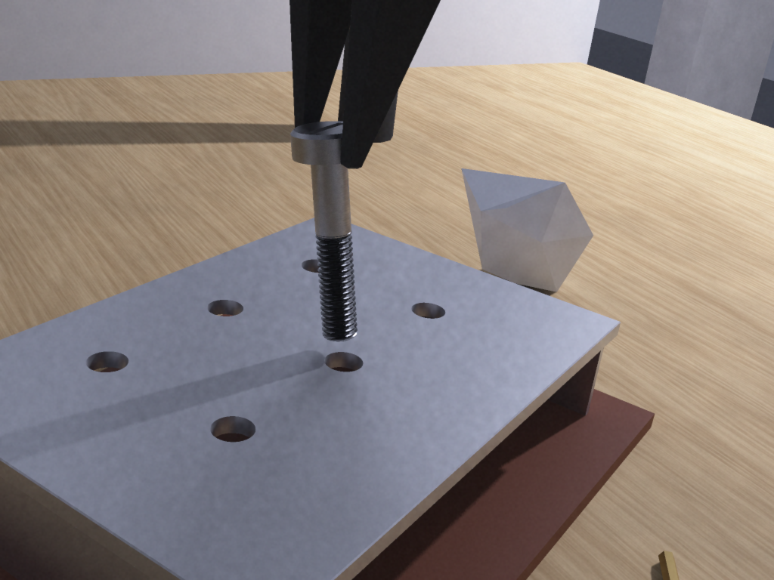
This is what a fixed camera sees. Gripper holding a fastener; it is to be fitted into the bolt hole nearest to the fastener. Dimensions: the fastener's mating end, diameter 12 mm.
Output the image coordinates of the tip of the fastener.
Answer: (340, 334)
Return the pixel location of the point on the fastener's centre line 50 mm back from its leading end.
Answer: (330, 191)
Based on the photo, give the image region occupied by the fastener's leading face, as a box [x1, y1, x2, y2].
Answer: [323, 327, 357, 341]
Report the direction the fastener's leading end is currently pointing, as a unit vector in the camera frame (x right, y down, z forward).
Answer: [0.04, 0.93, 0.37]
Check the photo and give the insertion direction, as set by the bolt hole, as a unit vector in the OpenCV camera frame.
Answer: [-0.11, 0.90, 0.43]
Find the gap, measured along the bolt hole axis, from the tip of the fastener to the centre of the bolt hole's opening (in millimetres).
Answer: 6 mm
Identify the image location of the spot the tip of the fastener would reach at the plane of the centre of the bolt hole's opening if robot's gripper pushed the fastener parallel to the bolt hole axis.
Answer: (338, 350)
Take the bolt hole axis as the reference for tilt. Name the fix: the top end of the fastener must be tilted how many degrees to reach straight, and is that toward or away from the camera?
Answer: 4 degrees toward the camera
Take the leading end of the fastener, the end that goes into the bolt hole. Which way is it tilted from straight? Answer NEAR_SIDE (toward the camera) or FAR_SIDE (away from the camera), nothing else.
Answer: NEAR_SIDE
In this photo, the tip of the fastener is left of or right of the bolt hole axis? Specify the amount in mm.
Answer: Left, 2 mm
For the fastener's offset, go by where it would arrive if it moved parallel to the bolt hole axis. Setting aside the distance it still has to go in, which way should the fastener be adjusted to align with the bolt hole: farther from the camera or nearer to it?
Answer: Nearer
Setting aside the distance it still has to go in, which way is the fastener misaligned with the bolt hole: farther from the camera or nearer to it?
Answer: Farther
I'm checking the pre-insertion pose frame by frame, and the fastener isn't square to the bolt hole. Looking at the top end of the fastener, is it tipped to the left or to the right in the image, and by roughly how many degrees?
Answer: To the left, about 9°
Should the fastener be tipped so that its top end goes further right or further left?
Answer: right
